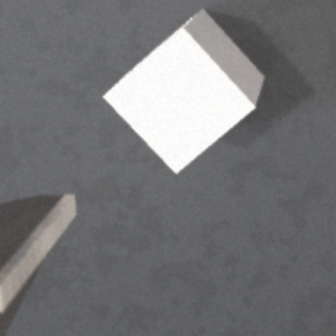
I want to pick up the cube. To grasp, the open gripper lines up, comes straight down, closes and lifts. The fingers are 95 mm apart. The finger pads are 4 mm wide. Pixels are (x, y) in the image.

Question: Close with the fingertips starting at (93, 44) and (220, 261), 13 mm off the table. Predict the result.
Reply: It slips out as the fingers close.
